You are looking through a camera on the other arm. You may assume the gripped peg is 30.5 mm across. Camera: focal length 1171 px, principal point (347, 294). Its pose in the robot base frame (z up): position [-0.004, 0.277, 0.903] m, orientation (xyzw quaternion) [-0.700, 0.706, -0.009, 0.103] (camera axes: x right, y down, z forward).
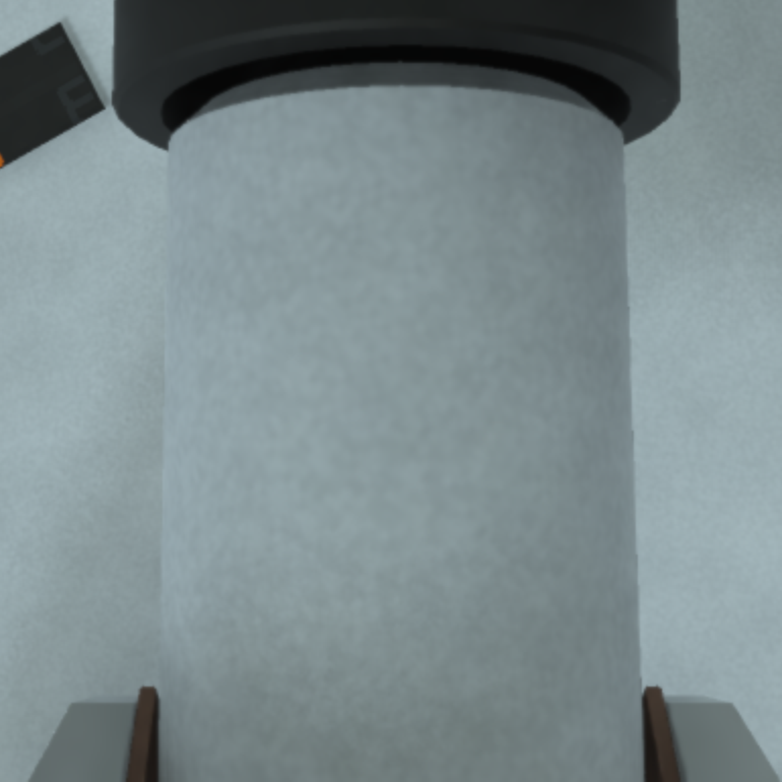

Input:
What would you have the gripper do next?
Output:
It's lined up and straight, so push it straight in.
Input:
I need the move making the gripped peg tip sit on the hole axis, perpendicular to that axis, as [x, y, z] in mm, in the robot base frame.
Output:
[0.0, 0.0, 0.0]
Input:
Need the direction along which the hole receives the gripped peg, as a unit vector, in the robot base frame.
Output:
[1.00, 0.00, 0.04]
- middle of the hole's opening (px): (394, 122)
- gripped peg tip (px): (394, 124)
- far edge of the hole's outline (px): (394, 174)
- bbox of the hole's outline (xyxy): [160, 45, 630, 173]
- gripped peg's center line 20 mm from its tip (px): (396, 418)
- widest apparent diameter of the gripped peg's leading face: 391 px
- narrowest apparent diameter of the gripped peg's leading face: 105 px
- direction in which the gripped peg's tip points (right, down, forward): [0.00, -0.99, 0.12]
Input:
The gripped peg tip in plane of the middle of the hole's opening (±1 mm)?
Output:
yes
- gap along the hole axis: 0.2 mm
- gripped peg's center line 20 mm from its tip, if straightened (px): (396, 418)
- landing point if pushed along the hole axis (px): (394, 122)
